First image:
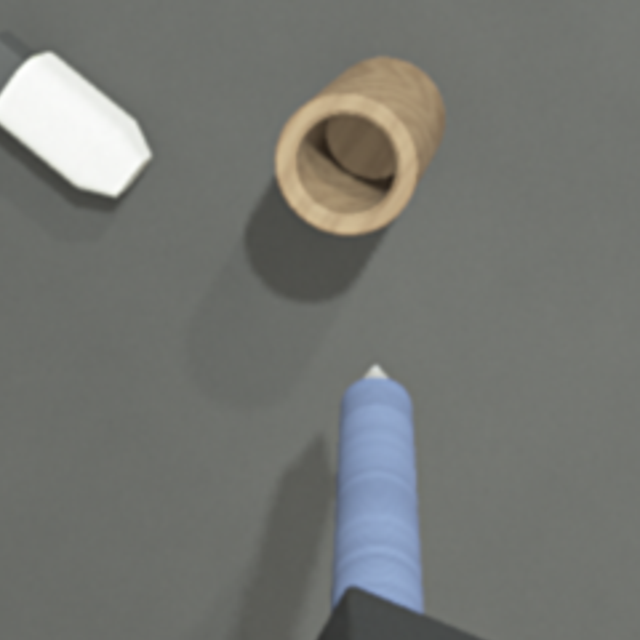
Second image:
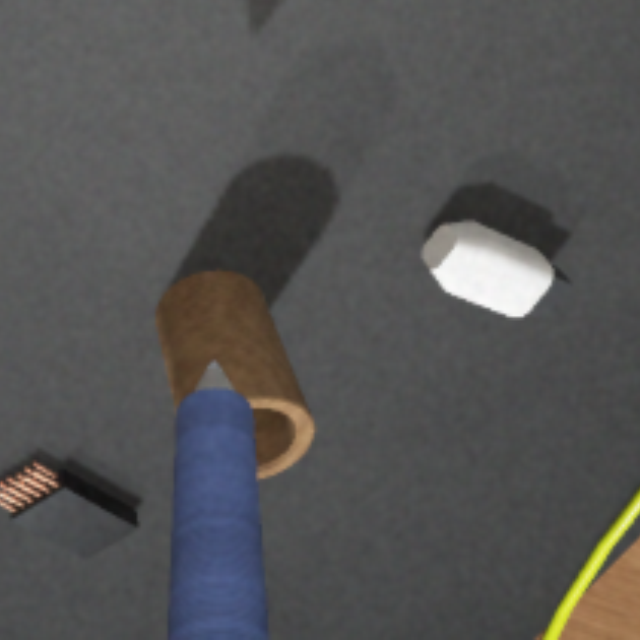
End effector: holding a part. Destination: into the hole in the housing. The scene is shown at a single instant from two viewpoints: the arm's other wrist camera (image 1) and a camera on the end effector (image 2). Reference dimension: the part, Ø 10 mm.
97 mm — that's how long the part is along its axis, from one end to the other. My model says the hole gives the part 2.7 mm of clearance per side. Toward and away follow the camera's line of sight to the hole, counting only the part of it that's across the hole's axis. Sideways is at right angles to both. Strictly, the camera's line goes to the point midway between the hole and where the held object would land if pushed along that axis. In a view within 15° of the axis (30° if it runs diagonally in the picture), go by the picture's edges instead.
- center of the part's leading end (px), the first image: [375, 369]
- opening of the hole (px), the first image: [345, 165]
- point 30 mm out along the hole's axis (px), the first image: [301, 217]
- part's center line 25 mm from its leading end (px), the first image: [376, 458]
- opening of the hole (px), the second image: [251, 442]
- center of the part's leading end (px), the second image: [213, 363]
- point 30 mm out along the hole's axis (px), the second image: [296, 577]
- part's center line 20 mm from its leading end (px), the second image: [215, 453]
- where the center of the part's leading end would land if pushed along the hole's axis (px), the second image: [203, 326]
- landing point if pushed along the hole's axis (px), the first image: [384, 348]
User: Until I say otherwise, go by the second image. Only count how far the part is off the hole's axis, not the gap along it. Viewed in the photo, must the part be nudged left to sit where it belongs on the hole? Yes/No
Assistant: No
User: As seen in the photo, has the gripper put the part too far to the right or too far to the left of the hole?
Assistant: It has put it too far to the left.
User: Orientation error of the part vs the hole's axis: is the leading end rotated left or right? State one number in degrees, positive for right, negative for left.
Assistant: 9
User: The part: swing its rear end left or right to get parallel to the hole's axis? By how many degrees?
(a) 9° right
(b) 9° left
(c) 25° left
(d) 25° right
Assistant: a
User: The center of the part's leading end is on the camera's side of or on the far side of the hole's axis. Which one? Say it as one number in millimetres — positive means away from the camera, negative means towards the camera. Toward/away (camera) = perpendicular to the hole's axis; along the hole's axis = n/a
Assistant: -29.0
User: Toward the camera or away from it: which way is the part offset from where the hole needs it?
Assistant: Toward
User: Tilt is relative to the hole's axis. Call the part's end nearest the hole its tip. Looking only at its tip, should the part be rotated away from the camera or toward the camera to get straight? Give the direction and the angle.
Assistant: Toward the camera, 7°
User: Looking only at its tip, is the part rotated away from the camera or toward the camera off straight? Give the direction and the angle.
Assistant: Away from the camera, 7°
